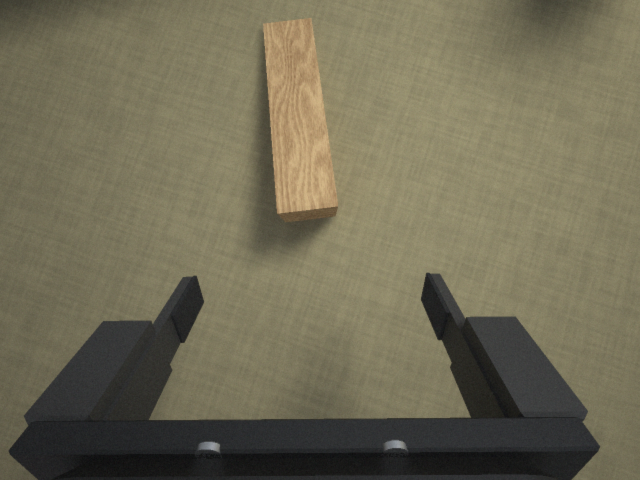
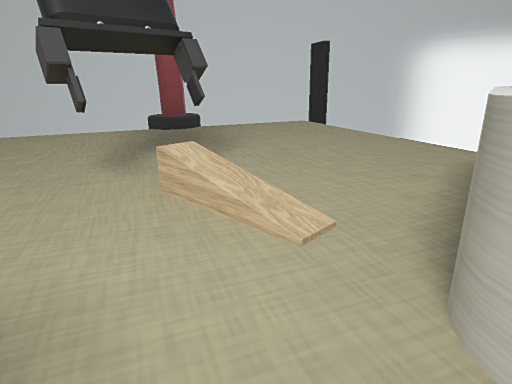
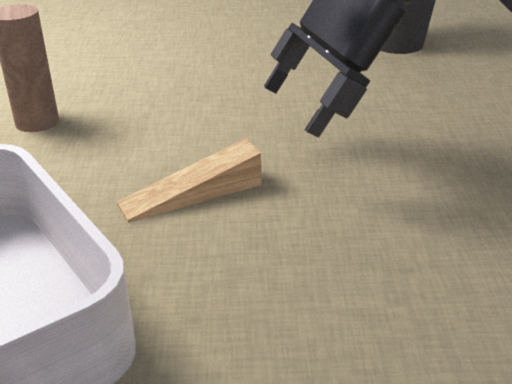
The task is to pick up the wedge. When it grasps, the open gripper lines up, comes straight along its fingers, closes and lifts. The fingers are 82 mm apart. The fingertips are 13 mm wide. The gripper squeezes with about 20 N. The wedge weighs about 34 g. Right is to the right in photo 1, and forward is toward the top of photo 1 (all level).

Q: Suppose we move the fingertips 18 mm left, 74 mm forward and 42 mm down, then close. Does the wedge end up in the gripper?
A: Yes
